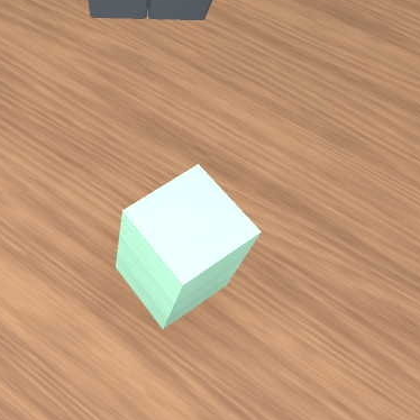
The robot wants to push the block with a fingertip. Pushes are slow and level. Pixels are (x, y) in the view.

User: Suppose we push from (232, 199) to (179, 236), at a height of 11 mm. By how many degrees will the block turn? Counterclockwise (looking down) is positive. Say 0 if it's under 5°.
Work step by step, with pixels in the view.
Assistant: In the view, it goes mostly left.
The center of mass is at (179, 251). Projected to the push's height, it's at (173, 268).
The push's line passes above the center of mass.
Pushing left, above the center of mass, turns it counterclockwise.
Answer: 49
